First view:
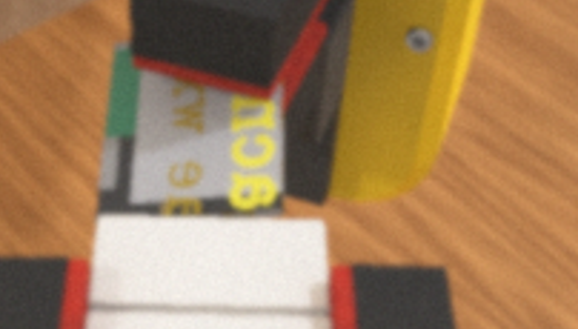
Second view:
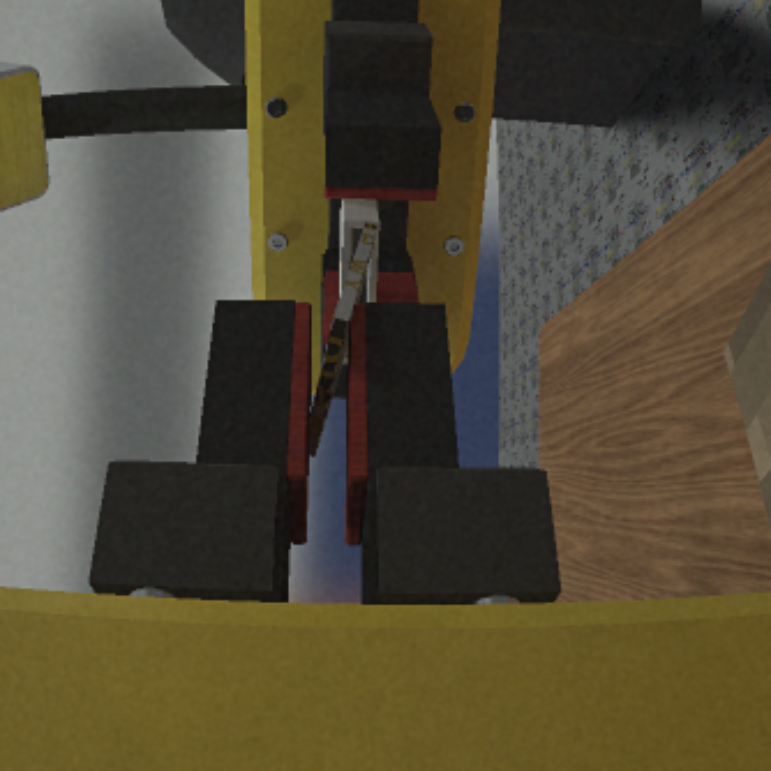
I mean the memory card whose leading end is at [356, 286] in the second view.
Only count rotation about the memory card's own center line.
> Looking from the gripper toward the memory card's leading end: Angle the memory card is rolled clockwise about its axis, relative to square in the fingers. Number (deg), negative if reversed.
+11

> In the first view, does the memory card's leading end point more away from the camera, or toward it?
Toward

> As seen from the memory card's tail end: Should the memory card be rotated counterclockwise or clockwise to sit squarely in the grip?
Counterclockwise

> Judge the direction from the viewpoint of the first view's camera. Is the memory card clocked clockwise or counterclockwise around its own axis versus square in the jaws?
Counterclockwise
